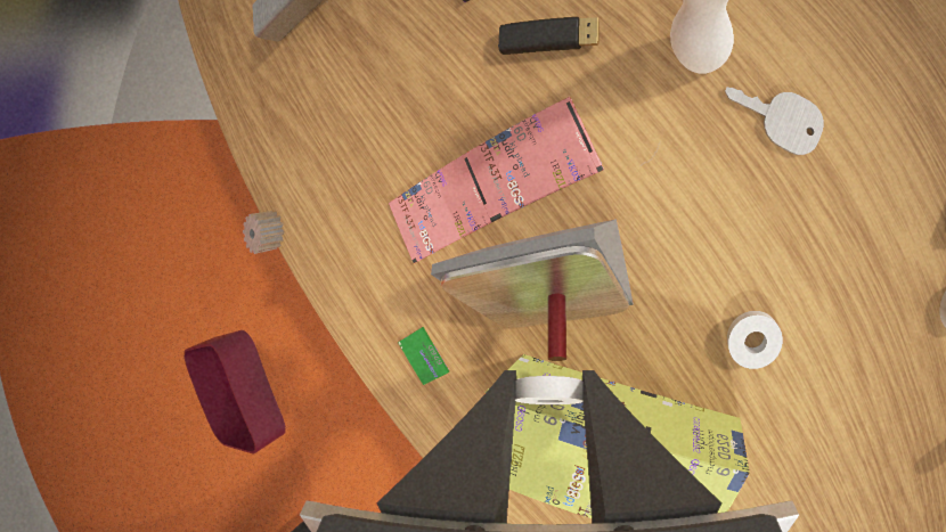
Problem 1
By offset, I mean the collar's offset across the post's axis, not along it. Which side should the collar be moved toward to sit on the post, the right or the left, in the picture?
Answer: right

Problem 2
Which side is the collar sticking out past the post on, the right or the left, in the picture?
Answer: left

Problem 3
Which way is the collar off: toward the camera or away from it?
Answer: Toward the camera, 3.7 mm.

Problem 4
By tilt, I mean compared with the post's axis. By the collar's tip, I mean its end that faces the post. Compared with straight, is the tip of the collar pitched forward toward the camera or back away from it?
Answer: The tip is pitched forward toward the camera.

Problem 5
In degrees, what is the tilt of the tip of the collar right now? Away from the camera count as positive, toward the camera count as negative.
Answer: -2°

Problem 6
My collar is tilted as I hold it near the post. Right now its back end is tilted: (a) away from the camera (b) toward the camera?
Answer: a
